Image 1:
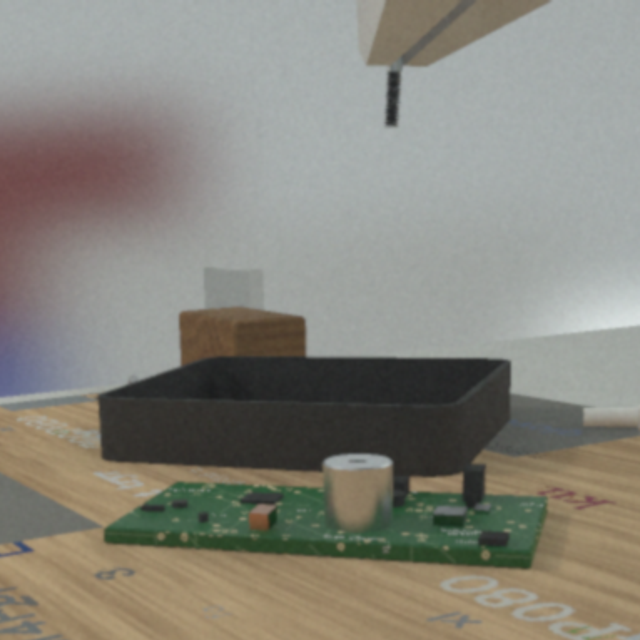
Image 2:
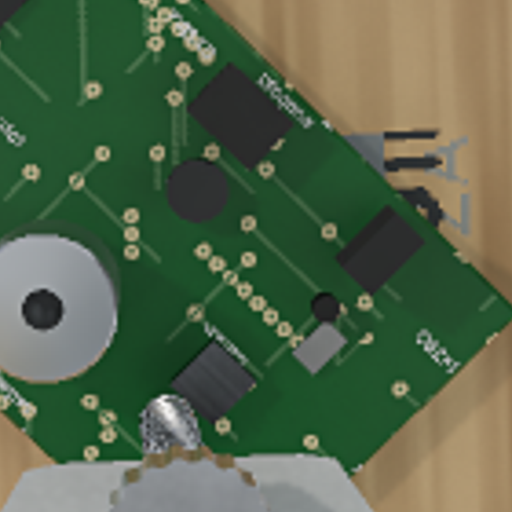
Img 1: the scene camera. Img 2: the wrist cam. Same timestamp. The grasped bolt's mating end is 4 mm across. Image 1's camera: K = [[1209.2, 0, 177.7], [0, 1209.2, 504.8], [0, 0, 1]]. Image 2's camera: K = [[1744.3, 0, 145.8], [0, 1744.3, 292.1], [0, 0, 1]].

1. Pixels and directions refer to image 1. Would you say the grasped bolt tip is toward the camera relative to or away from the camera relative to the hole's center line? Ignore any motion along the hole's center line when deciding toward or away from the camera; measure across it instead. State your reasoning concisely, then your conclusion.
Tip at (391, 127), hole at (357, 461)
Gap along the axis ≈ 82.2 mm
Pushed straight in, it lands at (391, 450)
Its miss has a component of 10.1 px away from the camera
Scale that way ≈ 0.79 px/mm
Offset = 10.1 / 0.79 = 12.8 mm
So: Away

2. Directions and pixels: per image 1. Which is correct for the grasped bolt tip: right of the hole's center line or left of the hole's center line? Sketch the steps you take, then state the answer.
Tip at (391, 127), hole at (357, 461)
Gap along the axis ≈ 82.2 mm
Pushed straight in, it lands at (391, 450)
Its miss has a component of 34.2 px right
Scale that way ≈ 3.88 px/mm
Offset = 34.2 / 3.88 = 8.8 mm
So: Right
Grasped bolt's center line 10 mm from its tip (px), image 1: (393, 85)
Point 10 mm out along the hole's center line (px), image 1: (357, 422)
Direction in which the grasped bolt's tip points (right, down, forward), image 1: [-0.01, 0.97, 0.25]
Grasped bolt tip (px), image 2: (167, 422)
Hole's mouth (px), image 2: (42, 310)
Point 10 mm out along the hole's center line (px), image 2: (36, 325)
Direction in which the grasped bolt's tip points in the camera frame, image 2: [-0.04, -0.19, 0.98]
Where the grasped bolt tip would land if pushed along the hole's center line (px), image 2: (165, 259)

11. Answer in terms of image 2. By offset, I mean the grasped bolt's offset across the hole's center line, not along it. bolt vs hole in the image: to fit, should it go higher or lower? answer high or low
low
